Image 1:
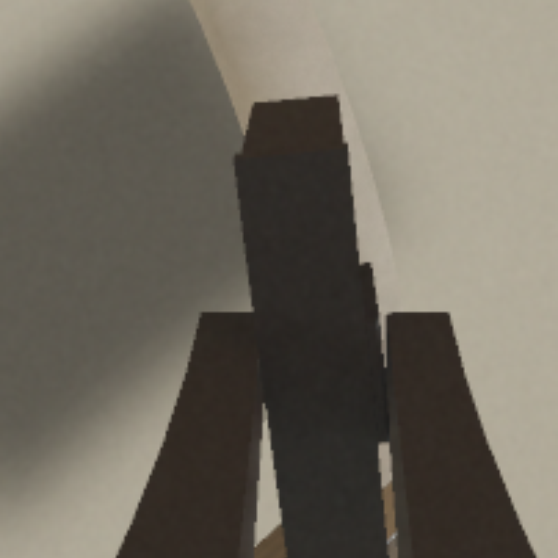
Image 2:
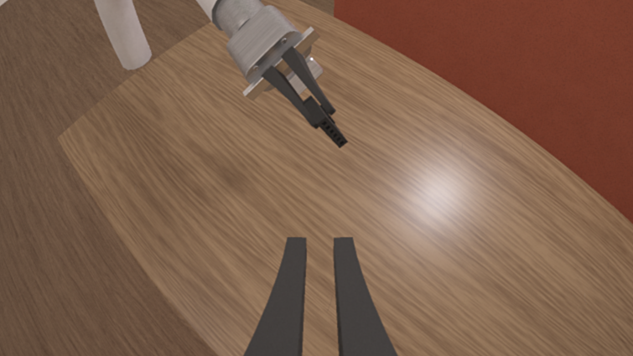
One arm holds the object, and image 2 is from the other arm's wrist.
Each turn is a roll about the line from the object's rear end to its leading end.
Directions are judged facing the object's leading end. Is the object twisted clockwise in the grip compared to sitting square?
Yes
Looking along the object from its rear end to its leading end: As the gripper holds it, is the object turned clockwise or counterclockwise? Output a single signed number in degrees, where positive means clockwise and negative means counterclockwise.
-6
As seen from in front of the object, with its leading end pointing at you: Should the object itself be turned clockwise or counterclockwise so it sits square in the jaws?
Counterclockwise
